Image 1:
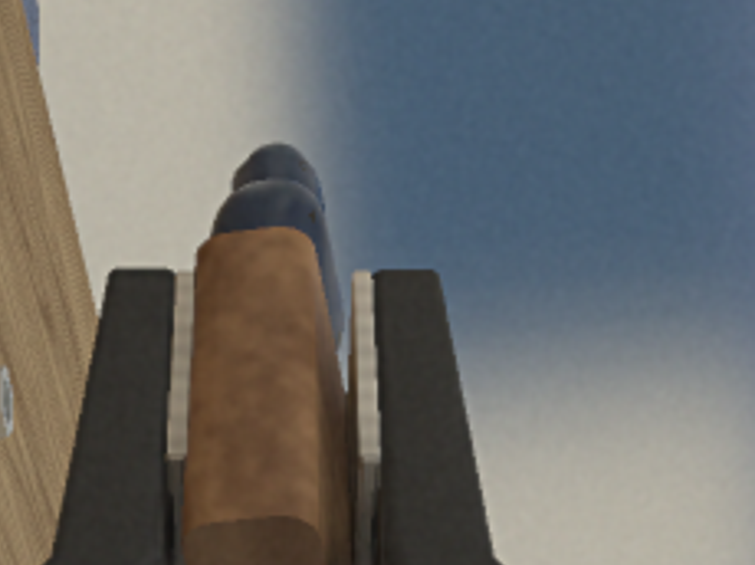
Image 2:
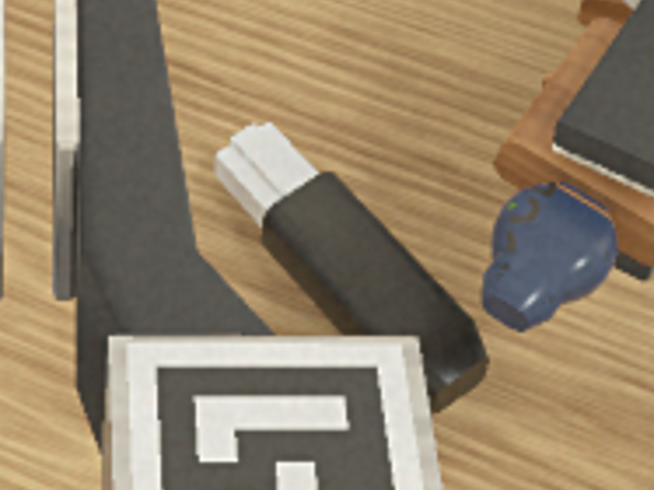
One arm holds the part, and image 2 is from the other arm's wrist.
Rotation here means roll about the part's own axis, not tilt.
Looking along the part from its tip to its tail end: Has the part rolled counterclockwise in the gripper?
no
